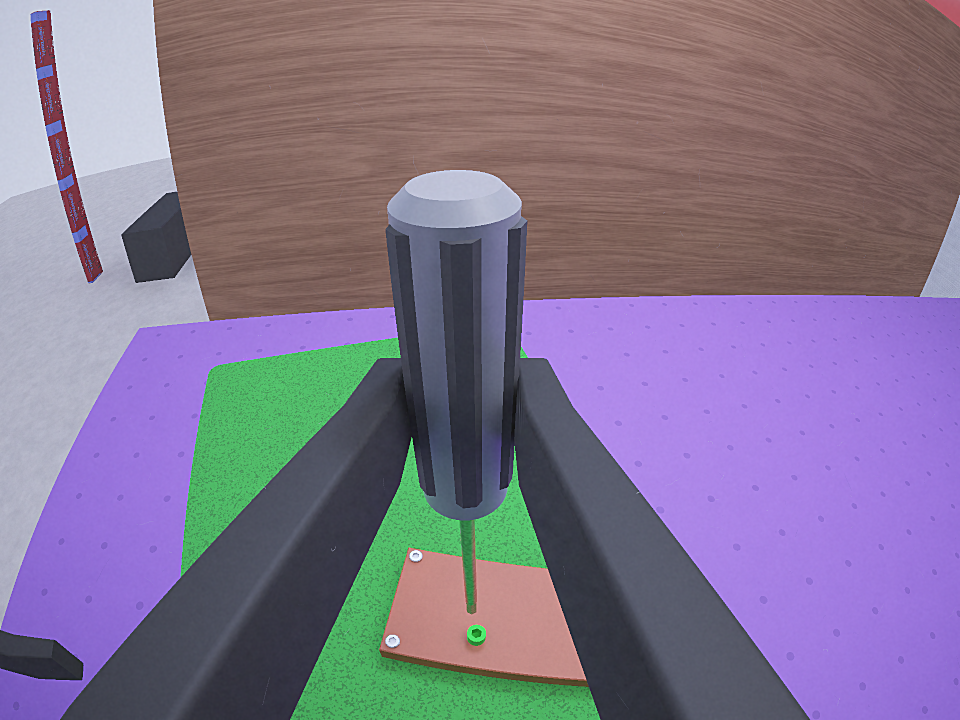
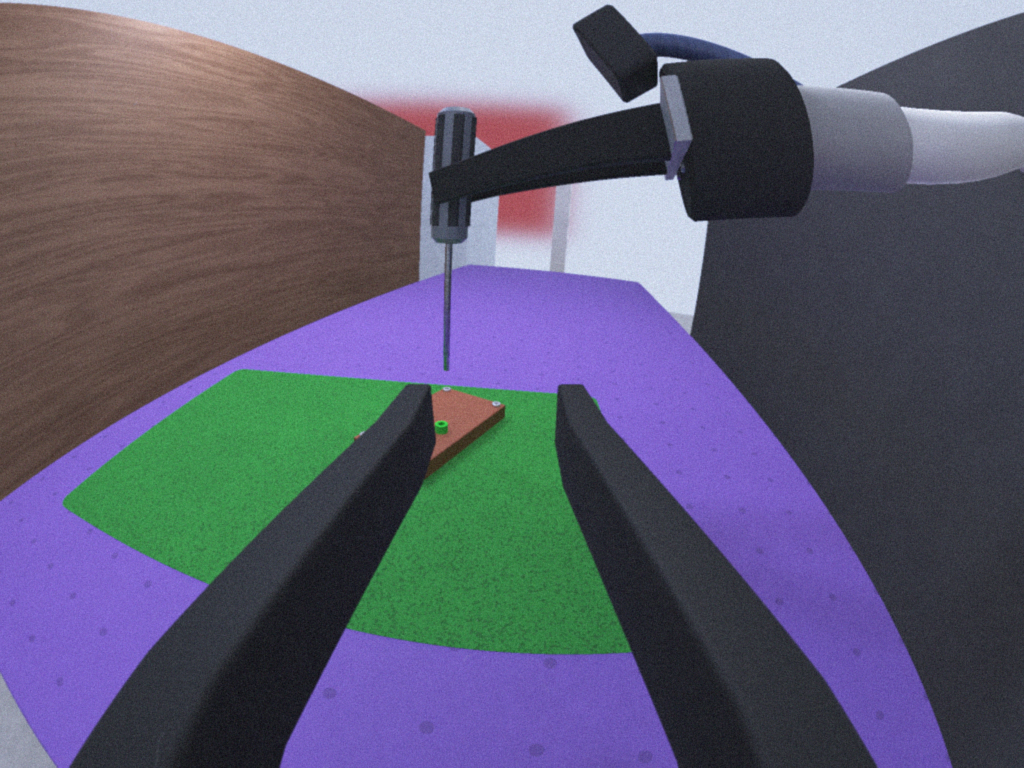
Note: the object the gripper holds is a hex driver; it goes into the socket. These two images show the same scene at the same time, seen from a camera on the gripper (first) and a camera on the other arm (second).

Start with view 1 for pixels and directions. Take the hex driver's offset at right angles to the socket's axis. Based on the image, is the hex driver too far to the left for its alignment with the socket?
Yes
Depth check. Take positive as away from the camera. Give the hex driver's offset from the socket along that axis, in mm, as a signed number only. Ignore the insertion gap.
-6
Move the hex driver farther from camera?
Yes
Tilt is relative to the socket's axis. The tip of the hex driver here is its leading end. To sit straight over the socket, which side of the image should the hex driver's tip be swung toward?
Left
